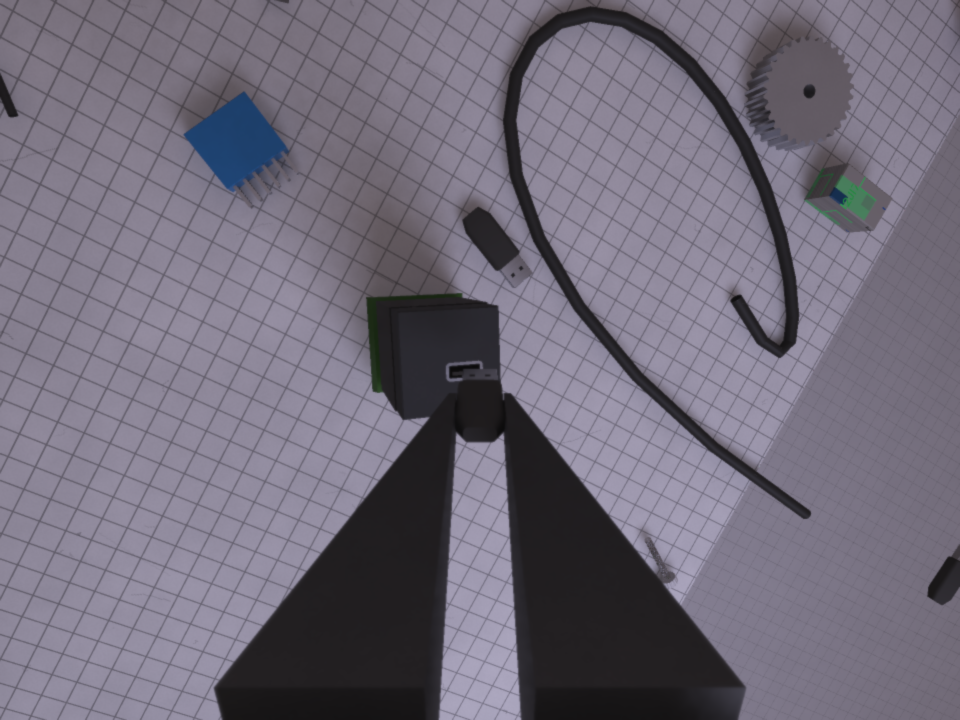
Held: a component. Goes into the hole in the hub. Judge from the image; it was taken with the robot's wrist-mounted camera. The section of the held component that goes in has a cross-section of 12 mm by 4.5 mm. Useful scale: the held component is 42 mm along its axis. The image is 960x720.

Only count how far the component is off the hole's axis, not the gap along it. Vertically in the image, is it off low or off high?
High
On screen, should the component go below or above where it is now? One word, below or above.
below
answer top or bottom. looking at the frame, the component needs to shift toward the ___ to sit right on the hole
bottom
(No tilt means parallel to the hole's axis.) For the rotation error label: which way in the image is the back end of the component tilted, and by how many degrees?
Left, 16°
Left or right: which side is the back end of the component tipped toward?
Left
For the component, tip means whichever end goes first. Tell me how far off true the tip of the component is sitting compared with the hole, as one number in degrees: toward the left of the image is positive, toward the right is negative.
-16°
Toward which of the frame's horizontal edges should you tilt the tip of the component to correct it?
Toward the bottom edge
